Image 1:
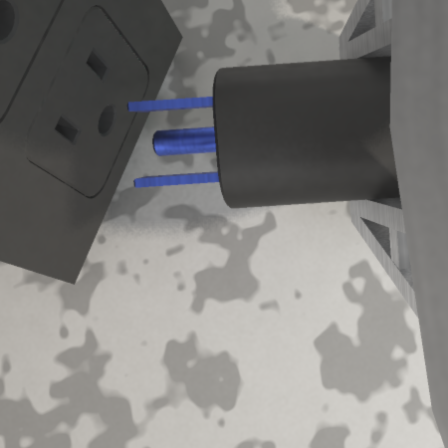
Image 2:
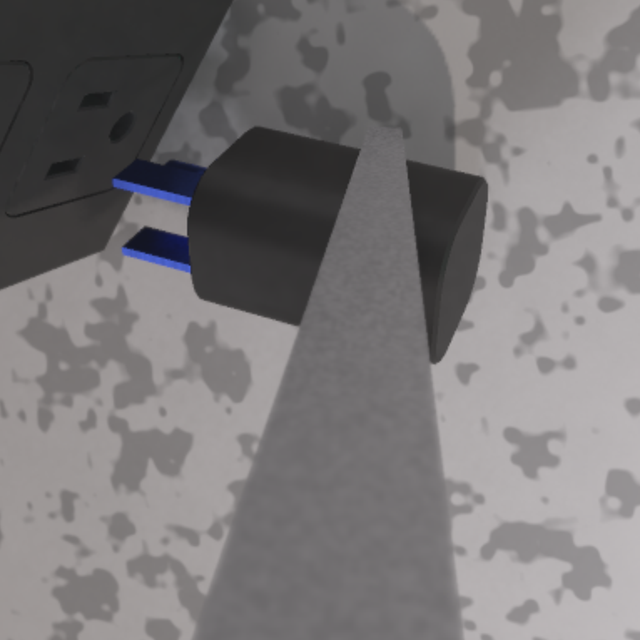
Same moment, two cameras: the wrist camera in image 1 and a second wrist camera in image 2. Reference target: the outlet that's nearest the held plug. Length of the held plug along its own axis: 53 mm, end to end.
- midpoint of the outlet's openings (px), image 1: [95, 108]
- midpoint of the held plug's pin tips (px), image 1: [145, 144]
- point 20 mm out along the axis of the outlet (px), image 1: [197, 139]
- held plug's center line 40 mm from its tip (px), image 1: [370, 128]
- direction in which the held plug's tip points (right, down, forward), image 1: [-1.00, 0.07, 0.01]
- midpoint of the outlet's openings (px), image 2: [101, 131]
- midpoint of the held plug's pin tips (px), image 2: [146, 190]
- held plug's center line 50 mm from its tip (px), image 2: [442, 264]
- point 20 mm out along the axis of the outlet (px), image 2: [198, 200]
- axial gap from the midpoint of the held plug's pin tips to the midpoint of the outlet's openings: 11.6 mm
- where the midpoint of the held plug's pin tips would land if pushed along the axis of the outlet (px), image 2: [91, 150]
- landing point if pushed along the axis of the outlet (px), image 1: [86, 126]

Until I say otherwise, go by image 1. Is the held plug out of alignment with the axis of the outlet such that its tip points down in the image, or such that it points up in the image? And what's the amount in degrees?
down, 20.8°

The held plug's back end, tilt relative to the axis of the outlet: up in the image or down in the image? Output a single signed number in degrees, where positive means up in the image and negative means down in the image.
20.8

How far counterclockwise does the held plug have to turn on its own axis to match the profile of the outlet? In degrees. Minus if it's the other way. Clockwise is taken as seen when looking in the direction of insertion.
-20.4

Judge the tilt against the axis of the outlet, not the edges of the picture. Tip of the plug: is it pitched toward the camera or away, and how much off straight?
Toward, 5.3°

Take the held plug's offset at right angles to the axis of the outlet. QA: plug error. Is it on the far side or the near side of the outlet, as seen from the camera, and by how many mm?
Near side, 1.1 mm

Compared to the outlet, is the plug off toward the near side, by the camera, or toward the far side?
Toward the near side, 1.1 mm.
